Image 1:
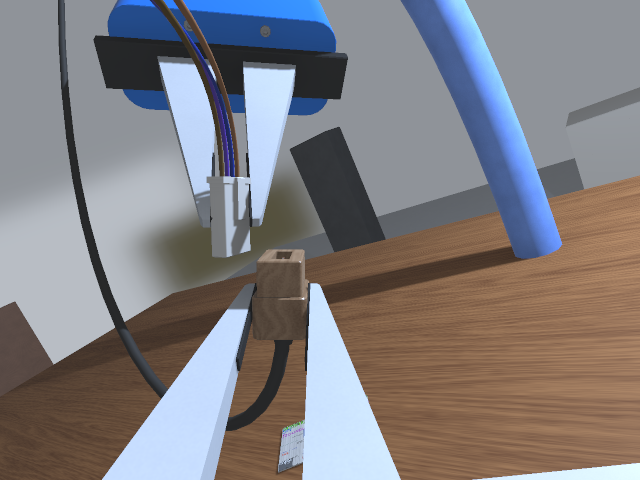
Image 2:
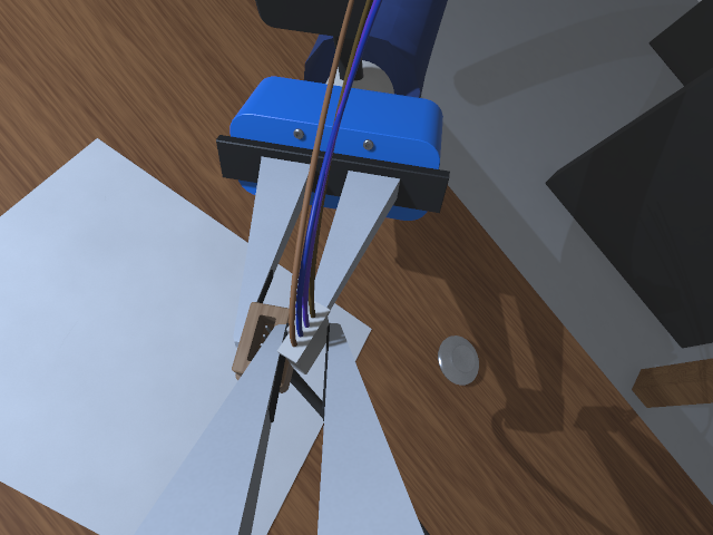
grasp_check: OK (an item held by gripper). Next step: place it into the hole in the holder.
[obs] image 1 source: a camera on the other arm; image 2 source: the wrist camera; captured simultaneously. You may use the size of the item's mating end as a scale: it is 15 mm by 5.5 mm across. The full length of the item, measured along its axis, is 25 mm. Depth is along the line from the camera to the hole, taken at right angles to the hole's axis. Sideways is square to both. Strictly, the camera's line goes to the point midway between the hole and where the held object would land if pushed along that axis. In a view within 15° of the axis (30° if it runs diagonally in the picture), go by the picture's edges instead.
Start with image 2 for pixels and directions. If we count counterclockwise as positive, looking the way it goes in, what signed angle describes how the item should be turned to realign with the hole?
20°
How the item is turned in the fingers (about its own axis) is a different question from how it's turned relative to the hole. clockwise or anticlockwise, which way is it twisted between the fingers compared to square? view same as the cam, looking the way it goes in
clockwise
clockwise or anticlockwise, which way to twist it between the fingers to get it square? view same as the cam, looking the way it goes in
anticlockwise
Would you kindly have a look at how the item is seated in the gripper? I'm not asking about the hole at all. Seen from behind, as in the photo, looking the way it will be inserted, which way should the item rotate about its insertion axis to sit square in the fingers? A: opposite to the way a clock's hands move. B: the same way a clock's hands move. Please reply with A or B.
A
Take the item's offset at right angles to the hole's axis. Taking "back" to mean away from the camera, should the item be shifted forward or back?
back
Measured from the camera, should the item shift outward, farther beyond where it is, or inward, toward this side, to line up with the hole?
Outward
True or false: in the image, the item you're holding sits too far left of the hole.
False
